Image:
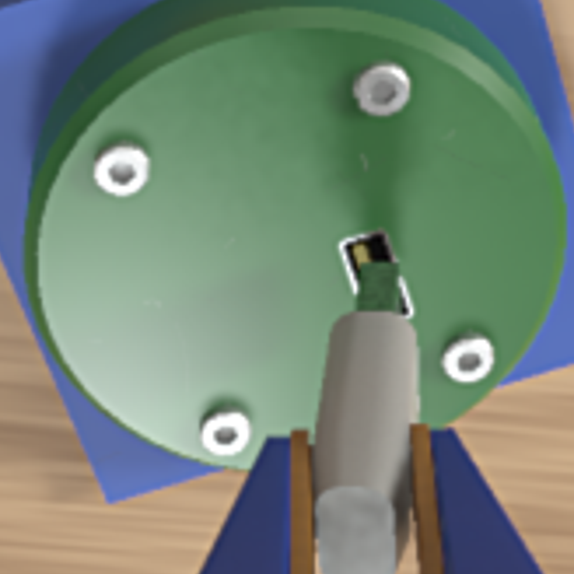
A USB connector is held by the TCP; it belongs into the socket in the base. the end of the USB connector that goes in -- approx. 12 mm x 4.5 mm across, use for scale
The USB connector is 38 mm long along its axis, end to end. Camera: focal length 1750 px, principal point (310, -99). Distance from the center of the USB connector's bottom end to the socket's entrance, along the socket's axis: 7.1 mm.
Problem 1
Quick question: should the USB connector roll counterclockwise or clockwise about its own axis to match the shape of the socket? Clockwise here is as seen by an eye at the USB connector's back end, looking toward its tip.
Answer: Counterclockwise
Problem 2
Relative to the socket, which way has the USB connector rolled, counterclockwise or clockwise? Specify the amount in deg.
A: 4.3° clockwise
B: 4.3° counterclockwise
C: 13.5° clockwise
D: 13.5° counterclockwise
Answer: C
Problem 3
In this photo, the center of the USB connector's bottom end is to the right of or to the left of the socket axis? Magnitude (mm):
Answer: 0.0 mm
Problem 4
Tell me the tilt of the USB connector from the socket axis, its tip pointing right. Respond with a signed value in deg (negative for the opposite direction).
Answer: +10.8
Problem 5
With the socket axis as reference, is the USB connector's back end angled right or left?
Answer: Left
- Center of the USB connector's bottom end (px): (382, 305)
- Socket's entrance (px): (376, 279)
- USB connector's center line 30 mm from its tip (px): (362, 479)
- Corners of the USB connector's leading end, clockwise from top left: (360, 261), (399, 261), (403, 348), (364, 347)
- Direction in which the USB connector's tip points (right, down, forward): [0.10, -0.37, 0.92]
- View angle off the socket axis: 34.9°
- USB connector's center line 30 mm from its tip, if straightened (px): (419, 479)
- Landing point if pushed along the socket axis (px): (374, 270)
